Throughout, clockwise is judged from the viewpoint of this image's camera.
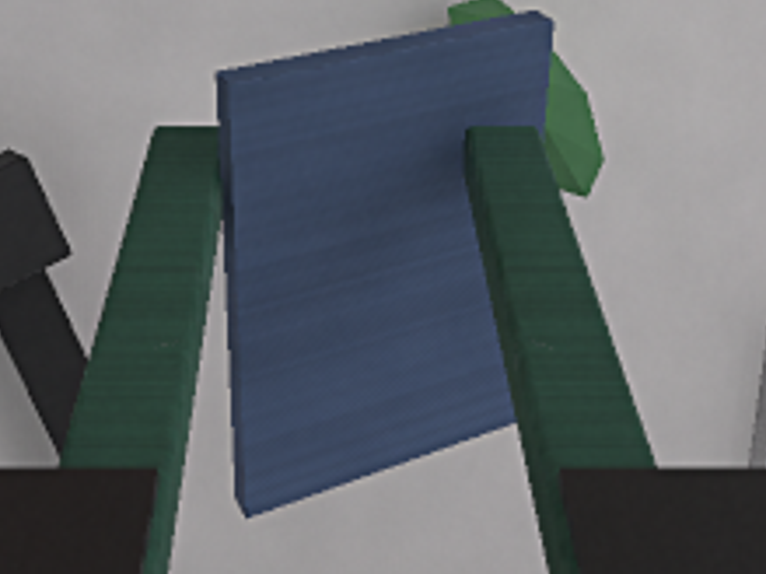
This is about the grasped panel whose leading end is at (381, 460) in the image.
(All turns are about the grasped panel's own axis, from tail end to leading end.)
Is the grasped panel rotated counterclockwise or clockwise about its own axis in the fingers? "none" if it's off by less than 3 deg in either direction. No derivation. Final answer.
counterclockwise
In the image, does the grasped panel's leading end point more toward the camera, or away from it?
away
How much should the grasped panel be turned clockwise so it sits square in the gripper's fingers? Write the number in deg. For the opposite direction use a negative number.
25.5
